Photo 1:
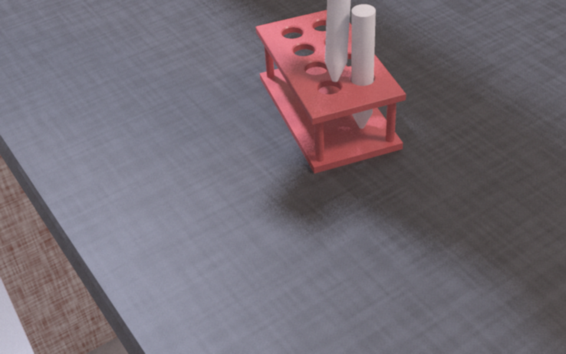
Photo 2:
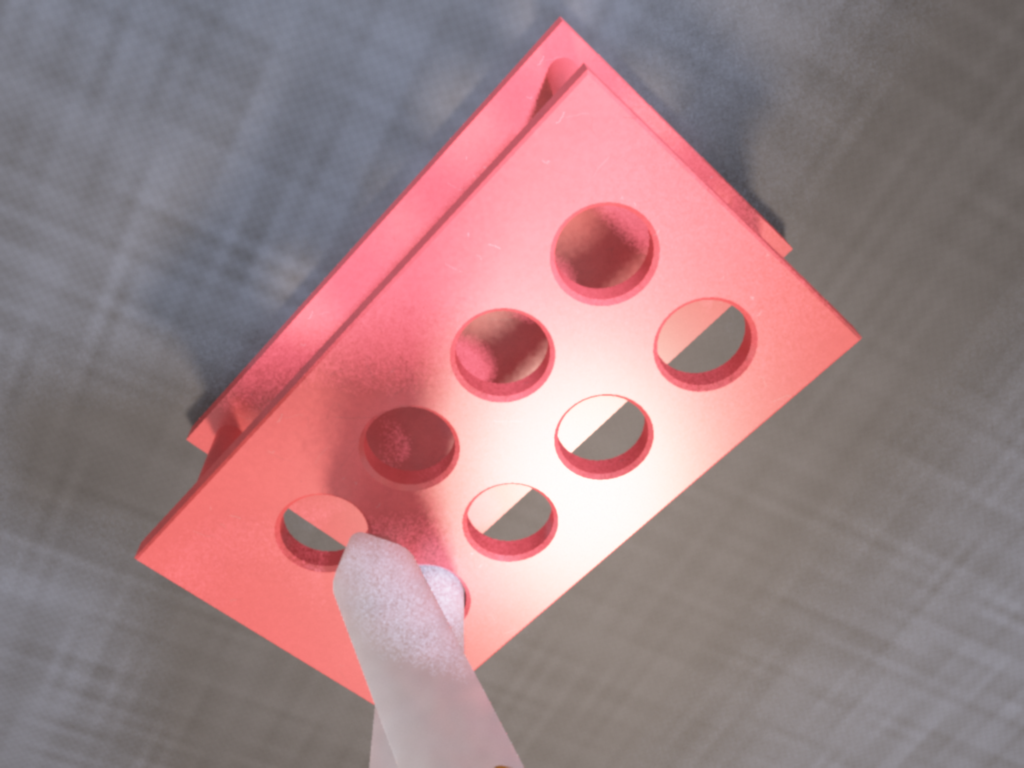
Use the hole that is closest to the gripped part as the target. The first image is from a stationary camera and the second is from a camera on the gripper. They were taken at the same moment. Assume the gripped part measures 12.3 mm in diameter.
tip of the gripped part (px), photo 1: (334, 80)
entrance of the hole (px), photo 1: (329, 86)
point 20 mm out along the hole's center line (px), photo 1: (328, 56)
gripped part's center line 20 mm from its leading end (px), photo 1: (336, 45)
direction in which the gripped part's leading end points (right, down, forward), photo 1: [-0.02, 0.91, 0.42]
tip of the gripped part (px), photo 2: (358, 540)
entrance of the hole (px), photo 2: (323, 533)
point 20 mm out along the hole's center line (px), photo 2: (306, 623)
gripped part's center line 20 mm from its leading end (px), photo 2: (392, 615)
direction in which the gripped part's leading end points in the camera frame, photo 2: [-0.35, -0.38, 0.86]
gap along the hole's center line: 0.6 mm
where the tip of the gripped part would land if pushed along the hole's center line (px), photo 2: (359, 538)
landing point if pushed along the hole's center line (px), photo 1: (334, 81)

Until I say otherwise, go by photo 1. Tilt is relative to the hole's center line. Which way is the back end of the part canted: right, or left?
It's canted right.

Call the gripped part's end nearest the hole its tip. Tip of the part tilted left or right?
Left

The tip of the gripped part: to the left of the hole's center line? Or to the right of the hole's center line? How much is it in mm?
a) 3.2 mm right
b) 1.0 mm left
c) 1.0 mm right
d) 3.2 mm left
a

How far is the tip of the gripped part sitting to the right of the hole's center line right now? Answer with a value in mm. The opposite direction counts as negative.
3.2

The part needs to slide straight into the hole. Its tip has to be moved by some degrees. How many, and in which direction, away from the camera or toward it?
18 degrees, away from the camera.

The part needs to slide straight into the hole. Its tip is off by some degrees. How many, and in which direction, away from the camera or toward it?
18 degrees, toward the camera.

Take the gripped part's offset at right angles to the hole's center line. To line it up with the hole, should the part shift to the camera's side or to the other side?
the camera's side

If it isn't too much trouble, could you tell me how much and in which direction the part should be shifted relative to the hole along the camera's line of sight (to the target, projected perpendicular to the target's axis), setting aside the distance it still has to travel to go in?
4.3 mm toward the camera

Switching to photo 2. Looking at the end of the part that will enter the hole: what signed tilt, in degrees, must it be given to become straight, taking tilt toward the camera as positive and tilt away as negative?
8°

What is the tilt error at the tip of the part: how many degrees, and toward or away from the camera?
8° away from the camera
